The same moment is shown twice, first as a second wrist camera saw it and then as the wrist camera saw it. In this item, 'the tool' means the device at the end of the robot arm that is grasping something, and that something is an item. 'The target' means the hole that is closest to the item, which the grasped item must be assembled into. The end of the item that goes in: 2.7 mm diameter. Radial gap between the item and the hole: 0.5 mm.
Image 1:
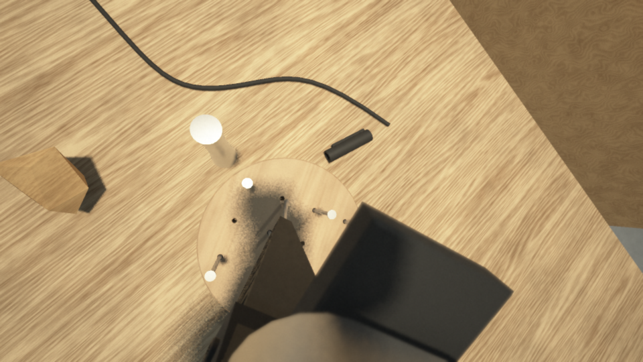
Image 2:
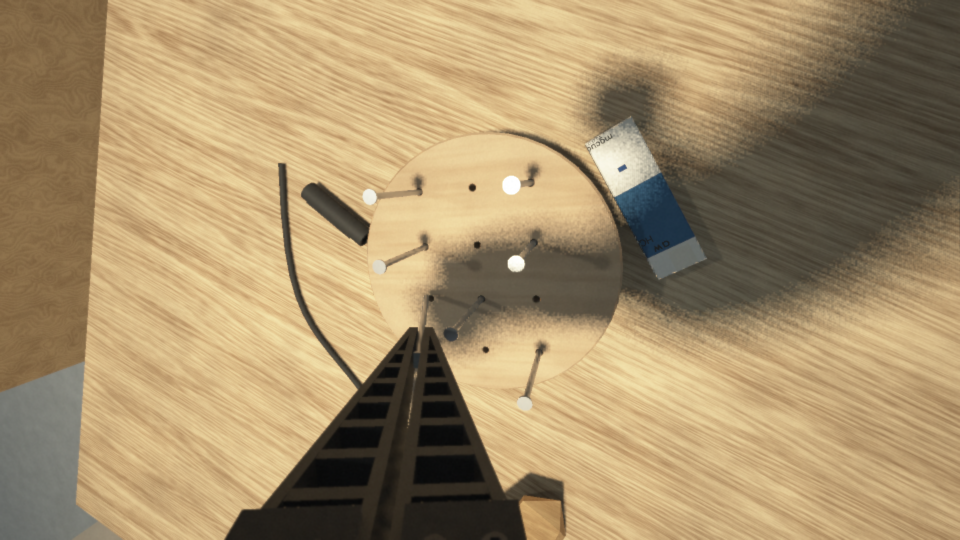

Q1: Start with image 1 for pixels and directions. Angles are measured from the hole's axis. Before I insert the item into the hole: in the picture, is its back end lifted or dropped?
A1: Dropped

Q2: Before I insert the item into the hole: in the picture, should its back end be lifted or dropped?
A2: Lifted

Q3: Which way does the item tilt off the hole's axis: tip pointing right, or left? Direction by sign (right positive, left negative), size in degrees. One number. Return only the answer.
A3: 9.5

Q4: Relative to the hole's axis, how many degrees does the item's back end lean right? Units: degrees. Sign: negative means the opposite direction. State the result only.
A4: -9.5

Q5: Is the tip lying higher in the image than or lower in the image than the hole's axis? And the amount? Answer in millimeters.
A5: lower, 0.7 mm

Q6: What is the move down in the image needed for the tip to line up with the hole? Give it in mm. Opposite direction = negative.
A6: -0.7
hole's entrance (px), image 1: [282, 198]
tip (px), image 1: [287, 199]
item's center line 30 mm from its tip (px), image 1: [285, 214]
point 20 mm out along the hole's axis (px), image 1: [285, 198]
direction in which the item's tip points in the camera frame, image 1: [-0.07, -0.25, 0.97]
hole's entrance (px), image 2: [430, 298]
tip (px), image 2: [426, 294]
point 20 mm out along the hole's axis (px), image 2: [414, 311]
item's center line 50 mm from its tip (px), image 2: [420, 335]
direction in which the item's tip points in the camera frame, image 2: [-0.07, -0.25, 0.97]
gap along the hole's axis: 3.4 mm
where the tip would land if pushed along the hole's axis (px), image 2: [429, 292]
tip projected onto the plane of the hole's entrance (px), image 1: [286, 199]
